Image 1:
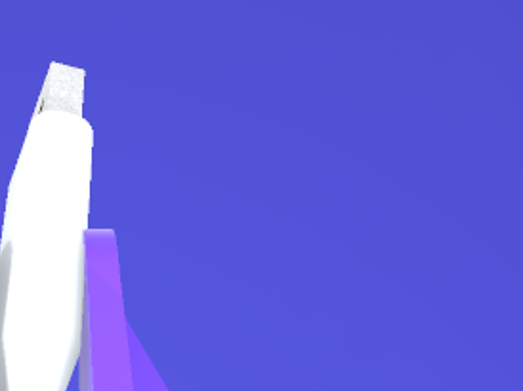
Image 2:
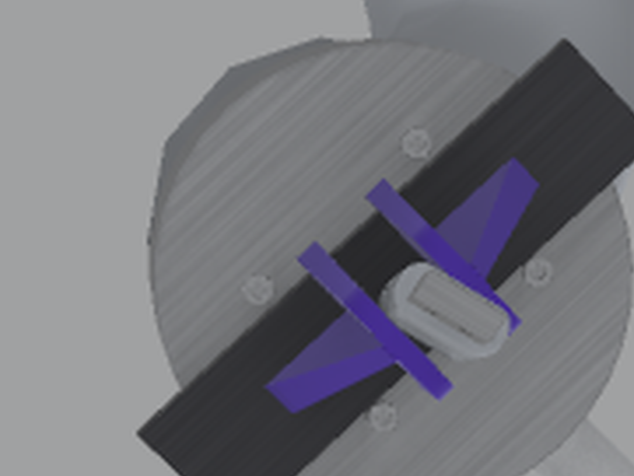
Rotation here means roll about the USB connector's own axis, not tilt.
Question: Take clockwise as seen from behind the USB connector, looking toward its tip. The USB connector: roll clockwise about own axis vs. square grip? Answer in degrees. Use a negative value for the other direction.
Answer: 15
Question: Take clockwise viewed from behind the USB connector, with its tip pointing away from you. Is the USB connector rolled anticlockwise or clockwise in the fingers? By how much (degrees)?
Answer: Clockwise, 15 degrees
